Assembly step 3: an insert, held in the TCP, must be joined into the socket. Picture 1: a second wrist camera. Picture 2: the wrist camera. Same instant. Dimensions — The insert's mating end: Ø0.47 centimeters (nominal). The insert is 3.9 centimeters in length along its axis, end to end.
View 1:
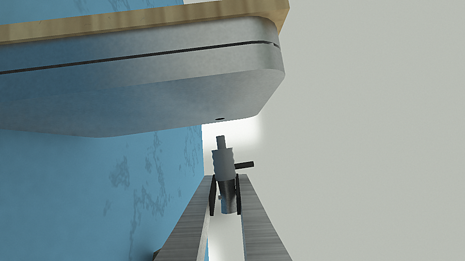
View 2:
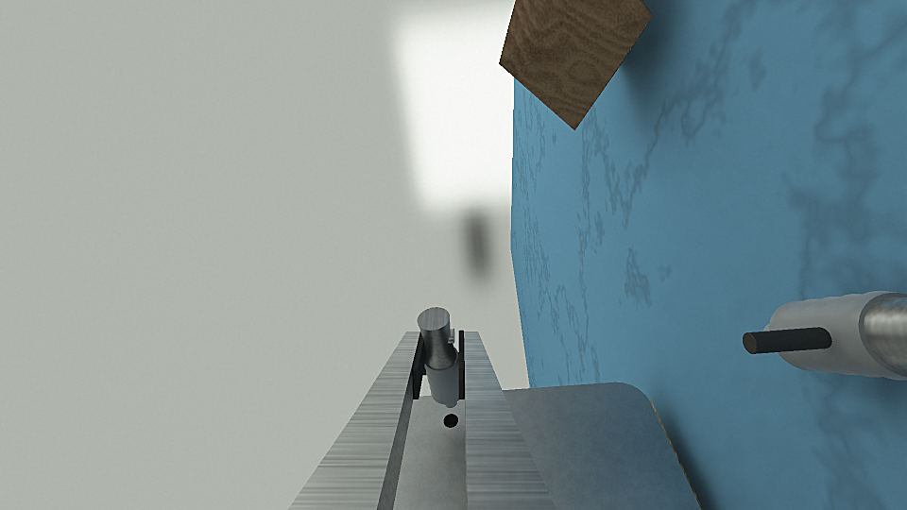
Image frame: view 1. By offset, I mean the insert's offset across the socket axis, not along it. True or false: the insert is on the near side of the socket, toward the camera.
False

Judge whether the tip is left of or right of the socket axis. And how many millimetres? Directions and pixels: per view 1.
1 mm left
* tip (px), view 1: (220, 135)
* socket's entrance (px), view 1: (219, 119)
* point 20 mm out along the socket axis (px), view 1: (224, 155)
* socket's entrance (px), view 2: (450, 420)
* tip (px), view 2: (450, 402)
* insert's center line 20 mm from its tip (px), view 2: (442, 363)
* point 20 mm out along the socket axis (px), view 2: (443, 384)
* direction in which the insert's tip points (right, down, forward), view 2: [0.11, 0.83, 0.54]
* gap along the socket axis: 9 mm
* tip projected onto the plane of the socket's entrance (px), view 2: (454, 417)
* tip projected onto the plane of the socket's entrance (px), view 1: (217, 119)
